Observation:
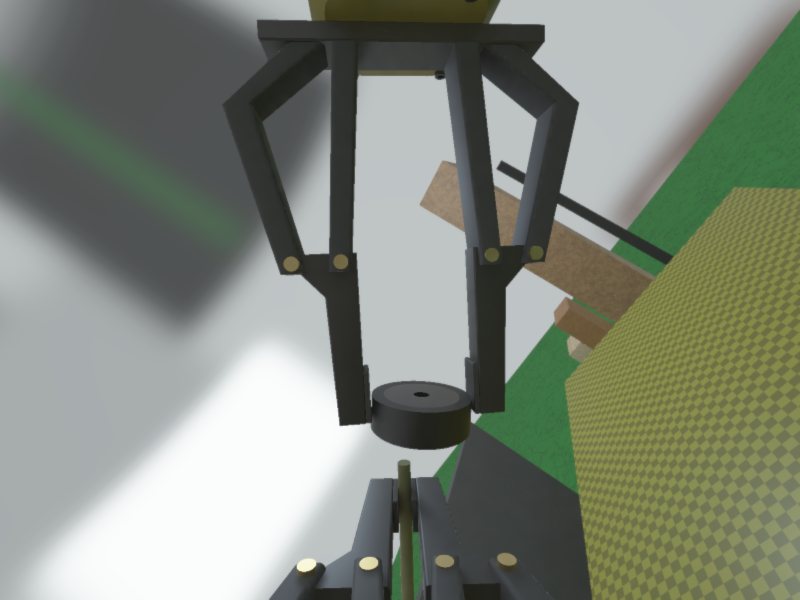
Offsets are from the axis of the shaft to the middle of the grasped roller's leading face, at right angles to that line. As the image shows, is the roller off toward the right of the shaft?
Yes
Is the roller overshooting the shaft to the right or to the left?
right
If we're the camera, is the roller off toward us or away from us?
toward us
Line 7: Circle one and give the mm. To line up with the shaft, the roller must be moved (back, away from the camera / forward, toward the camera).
Back, away from the camera, 3.6 mm
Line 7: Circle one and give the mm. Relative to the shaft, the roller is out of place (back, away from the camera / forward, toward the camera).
Forward, toward the camera, 3.6 mm
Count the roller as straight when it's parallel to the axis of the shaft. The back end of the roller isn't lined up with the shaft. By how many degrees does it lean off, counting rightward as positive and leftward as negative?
+4°
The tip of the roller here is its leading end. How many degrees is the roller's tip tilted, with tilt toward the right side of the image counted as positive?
-4°
